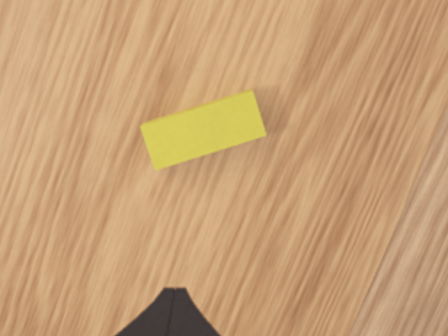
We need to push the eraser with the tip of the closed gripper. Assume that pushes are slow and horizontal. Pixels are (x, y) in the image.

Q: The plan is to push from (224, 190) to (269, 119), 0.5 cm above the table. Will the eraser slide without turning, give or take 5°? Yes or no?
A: No
